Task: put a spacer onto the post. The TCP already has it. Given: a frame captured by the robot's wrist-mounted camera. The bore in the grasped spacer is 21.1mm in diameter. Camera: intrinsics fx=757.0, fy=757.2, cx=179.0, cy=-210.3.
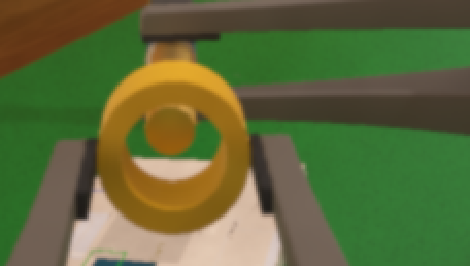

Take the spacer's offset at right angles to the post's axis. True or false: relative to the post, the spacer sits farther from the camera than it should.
False

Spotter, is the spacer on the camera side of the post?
Yes

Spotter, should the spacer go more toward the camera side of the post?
No

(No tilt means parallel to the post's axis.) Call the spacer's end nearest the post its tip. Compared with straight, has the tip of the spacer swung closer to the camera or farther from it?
farther

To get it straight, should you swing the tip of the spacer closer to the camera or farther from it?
closer

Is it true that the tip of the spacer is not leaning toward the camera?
Yes
